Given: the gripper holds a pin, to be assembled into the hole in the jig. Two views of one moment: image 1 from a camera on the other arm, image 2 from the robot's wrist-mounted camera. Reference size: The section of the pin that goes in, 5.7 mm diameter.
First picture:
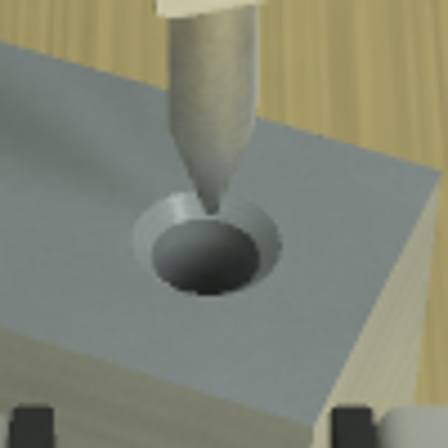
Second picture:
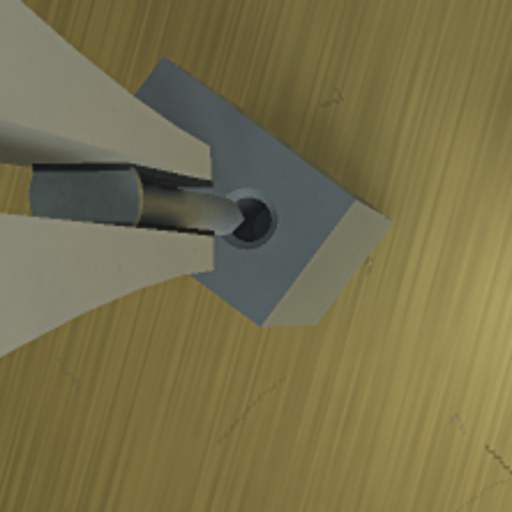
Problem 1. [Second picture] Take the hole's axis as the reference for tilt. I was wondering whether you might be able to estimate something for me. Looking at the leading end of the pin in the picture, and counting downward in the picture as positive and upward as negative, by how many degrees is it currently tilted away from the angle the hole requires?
-3°
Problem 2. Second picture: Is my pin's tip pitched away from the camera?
No.
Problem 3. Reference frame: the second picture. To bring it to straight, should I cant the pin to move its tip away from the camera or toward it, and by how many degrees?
Tip away from the camera, 2°
